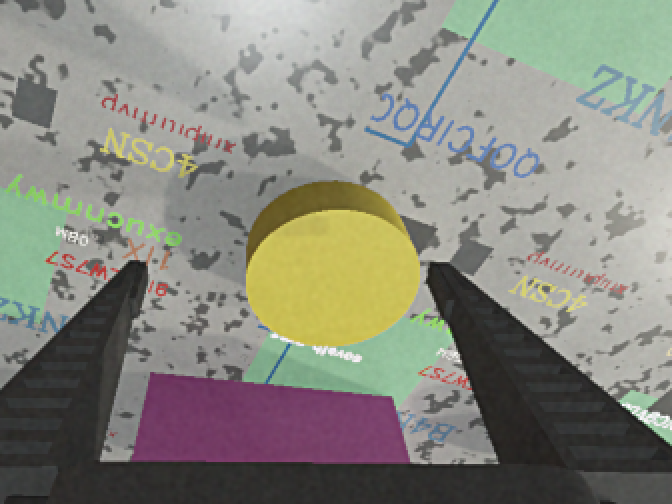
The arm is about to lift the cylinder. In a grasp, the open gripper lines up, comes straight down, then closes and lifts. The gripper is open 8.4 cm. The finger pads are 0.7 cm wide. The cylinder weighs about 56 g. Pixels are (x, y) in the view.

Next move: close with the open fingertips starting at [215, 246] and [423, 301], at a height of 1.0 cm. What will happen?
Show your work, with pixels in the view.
Way in: clear.
The fingers overlap it by 1.1 cm from their tips.
Width at the pads: 6.0 cm
Once gripped, the pads press on it head-on.
Weight: about 56 g
Center of mass: [328, 266], 0.5 cm horizontally from the middle of where it's gripped
The pads can hold that.
Answer: It's held firmly, and lifts cleanly.
